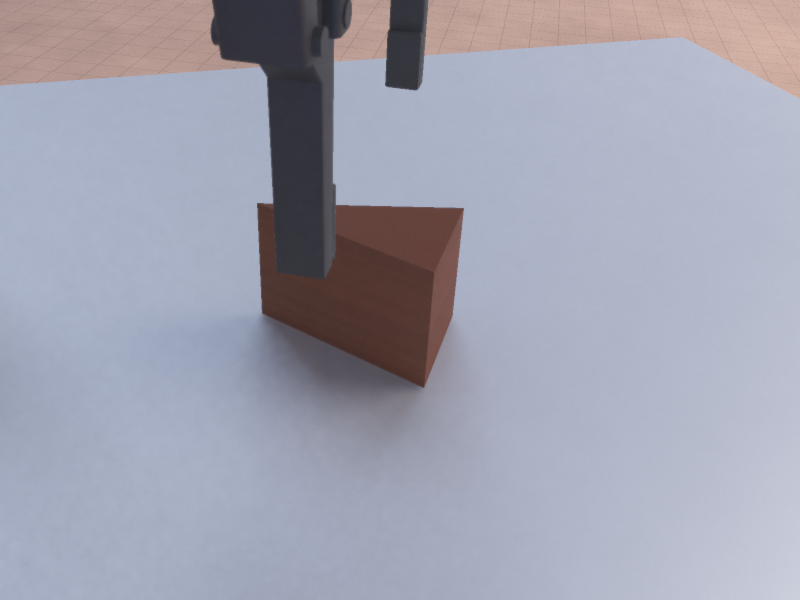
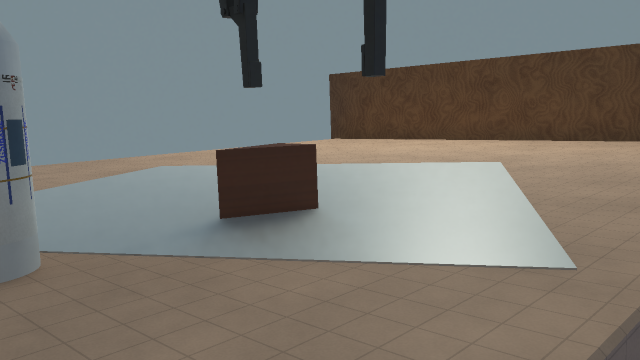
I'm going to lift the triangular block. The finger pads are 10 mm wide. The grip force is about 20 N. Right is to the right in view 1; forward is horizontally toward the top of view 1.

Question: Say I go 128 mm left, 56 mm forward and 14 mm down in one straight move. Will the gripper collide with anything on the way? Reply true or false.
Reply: false
